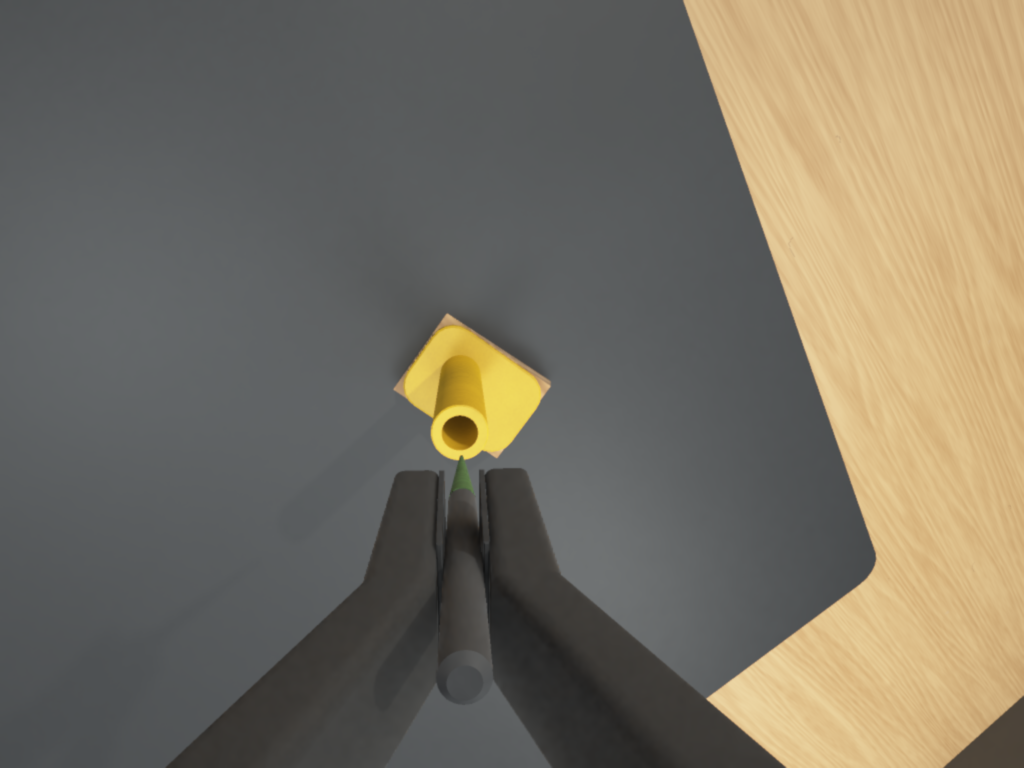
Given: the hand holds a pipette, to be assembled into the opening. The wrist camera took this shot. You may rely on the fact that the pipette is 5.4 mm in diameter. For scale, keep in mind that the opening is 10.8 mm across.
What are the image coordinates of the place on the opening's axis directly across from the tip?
[459, 452]
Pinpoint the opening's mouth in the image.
[459, 433]
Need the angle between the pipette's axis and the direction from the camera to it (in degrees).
11
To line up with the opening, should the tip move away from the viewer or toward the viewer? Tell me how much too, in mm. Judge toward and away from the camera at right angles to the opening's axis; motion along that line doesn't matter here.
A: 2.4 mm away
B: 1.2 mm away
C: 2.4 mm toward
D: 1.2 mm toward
D
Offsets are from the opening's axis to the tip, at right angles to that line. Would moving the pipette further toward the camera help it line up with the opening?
Yes
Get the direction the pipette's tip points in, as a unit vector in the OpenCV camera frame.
[-0.08, -0.08, 0.99]
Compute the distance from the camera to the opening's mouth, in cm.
19.1 cm
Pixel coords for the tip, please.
[461, 456]
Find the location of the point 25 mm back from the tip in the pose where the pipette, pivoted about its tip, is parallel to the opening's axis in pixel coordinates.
[461, 492]
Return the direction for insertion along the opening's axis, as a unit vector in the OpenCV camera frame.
[-0.08, -0.22, 0.97]
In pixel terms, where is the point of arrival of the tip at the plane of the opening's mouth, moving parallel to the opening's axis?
[461, 436]
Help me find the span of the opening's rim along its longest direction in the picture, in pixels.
37
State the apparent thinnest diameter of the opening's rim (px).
35
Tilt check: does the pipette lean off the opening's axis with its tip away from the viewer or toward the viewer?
Away
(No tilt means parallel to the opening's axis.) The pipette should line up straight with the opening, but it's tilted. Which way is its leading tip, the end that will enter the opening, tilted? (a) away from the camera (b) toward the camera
a
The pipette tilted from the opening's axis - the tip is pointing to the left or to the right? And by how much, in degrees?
0°
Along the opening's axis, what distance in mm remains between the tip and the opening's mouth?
17.9 mm
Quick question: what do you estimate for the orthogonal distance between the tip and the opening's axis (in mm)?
1.3
